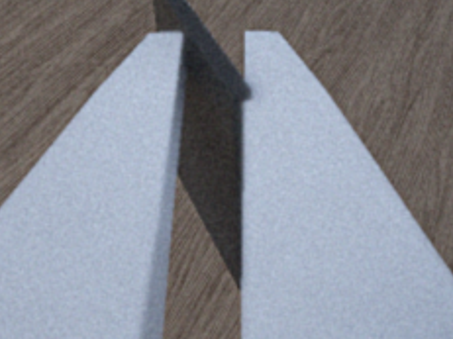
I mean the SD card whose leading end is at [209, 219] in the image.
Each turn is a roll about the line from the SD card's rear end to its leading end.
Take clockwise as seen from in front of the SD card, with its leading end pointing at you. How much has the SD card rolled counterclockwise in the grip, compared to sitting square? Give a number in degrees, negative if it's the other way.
-25
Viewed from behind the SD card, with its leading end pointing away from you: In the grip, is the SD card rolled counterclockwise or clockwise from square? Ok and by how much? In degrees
25° counterclockwise
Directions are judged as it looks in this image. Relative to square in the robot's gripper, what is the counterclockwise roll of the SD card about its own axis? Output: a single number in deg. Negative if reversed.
+25
